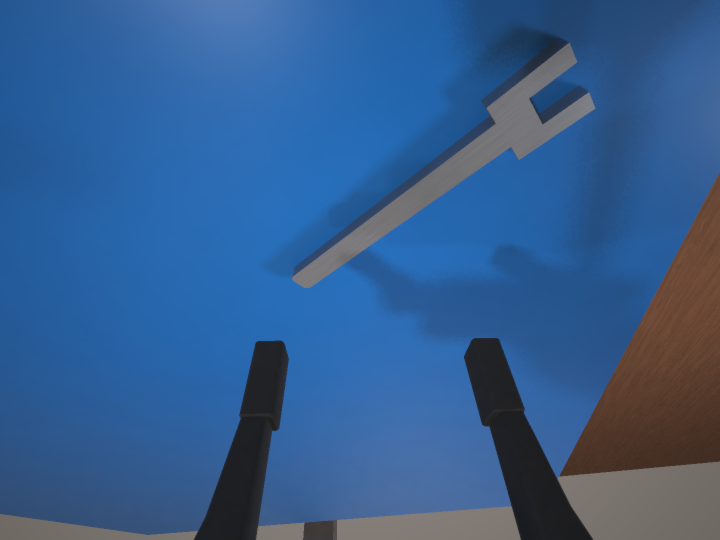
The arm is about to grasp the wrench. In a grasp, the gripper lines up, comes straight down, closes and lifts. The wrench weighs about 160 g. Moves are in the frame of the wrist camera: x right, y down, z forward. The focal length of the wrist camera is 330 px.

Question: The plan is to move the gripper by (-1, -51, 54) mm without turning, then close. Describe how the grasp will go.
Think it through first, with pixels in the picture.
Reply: Open fingertips: (307, 229) and (432, 228)
Their height above the table: 3 mm
Way in: clear.
The fingers overlap it by 5 mm from their tips.
Width at the pads: 30 mm
Once gripped, the pads press on it head-on.
Weight: about 160 g
Center of mass: (418, 192), 34 mm horizontally from the middle of where it's gripped
The pads can hold that.
Answer: It's held firmly, and lifts cleanly.

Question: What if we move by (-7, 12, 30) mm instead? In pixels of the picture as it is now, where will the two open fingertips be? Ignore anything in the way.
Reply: (286, 360) and (431, 357)

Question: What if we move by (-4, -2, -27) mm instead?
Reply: (253, 365) and (483, 362)

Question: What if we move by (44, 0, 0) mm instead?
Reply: (405, 348) and (584, 346)
